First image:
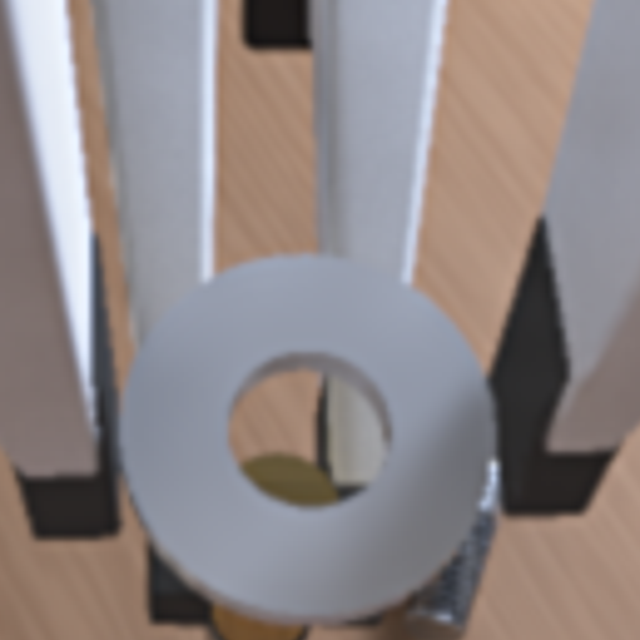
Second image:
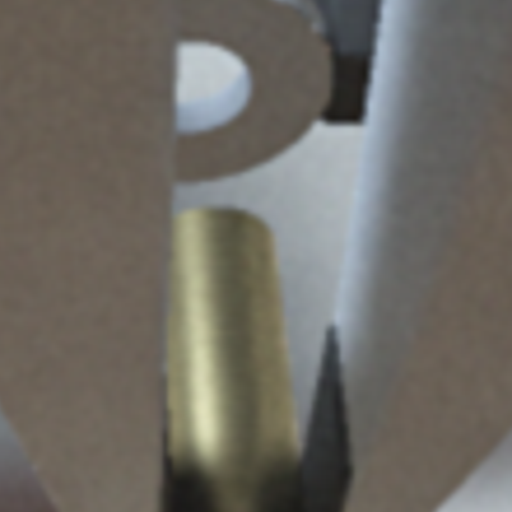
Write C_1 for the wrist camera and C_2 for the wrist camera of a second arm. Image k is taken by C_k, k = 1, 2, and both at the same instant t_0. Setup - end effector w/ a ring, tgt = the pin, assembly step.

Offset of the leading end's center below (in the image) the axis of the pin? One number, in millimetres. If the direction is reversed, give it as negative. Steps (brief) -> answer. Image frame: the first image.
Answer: Leading end at x=304, y=445, pin at x=277, y=513
Gap along the axis ≈ 23.8 mm
Pushed straight on, it lands at x=292, y=505
Its miss has a component of 8.7 px up in the image
Scale that way ≈ 9.01 px/mm
Offset = 8.7 / 9.01 = 1.0 mm
Answer: -1.0
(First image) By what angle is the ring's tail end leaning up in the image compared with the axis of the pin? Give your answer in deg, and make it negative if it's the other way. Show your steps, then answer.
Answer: Leading end at x=304, y=445
10 mm back along its center line: x=313, y=412
If it were straight, that would be at x=311, y=415
The difference has a component of 2.6 px up in the image
At about 10.88 px/mm, that's 2.6 / 10.88 = 0.2 mm
Its tail end leans asin(0.2 / 10) = 1° that way, so its leading end points down in the image
Answer: 1
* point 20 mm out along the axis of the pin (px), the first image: x=286, y=466
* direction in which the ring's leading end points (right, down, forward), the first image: [-0.04, 0.31, 0.95]
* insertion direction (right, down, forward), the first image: [-0.02, 0.29, 0.96]
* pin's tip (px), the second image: x=213, y=248
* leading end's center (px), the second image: x=187, y=89
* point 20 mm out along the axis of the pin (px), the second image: x=202, y=117
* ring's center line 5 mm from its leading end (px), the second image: x=183, y=60
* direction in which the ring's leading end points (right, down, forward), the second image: [0.06, 0.87, -0.49]
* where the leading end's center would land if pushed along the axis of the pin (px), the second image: x=199, y=242
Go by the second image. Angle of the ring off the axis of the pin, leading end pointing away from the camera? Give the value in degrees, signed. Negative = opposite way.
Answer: 1
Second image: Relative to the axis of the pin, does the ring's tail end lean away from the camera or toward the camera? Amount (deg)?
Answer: toward, 1°
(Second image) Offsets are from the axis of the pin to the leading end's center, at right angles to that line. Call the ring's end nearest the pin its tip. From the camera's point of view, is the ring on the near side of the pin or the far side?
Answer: The near side.
